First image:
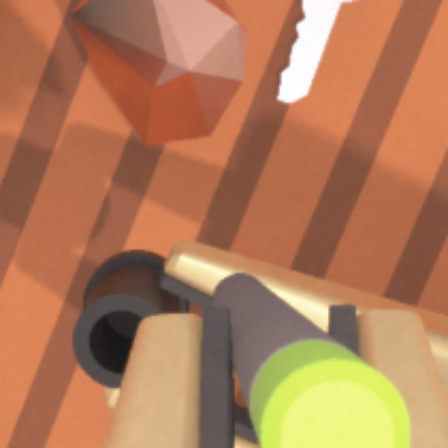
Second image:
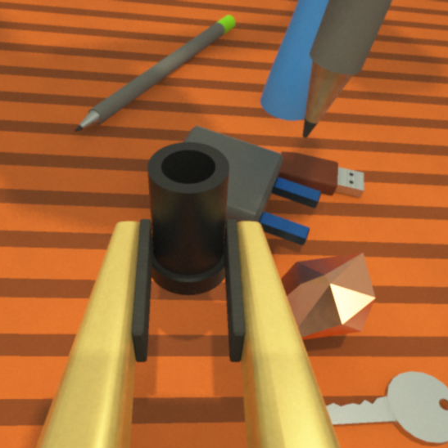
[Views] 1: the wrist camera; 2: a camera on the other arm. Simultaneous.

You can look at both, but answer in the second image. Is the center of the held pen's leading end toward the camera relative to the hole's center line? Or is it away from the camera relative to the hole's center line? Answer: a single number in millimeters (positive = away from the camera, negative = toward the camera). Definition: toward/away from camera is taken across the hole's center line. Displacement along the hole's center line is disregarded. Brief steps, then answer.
The second image: leading end at (304, 136), hole at (188, 166)
The first image: leading end at (236, 295), hole at (121, 342)
Let g be the gap along the axis, d the offset away from the second image's camera, and s the offset to the right in the second image
s ≈ 20.4 mm
In the second image it looks 4.9 mm out along the axis: 0.79 g + 0.61 d - 0.07 s = 4.9
In the first image it looks 13.5 mm across the axis (right is positive): -0.98 d + 0.2 s = 13.5
Solving: g = 15.4 mm, d = -9.6 mm
=> -9.6
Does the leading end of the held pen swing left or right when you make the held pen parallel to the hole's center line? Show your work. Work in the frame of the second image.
Leading end at (304, 136)
10 mm back along its center line: (327, 81)
If it were straight, that would be at (315, 81)
The difference has a component of 12.2 px right
At about 6.73 px/mm, that's 12.2 / 6.73 = 1.8 mm
Its back end leans asin(1.8 / 10) = 10° that way, so its leading end points left
=> Right
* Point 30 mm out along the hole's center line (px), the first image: (100, 396)
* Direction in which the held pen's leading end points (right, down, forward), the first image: [-0.02, -0.13, 0.99]
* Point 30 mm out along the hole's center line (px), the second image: (188, 17)
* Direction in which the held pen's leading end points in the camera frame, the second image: [-0.19, 0.69, 0.70]
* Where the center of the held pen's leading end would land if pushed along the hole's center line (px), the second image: (291, 206)
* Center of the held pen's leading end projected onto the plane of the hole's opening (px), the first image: (238, 273)
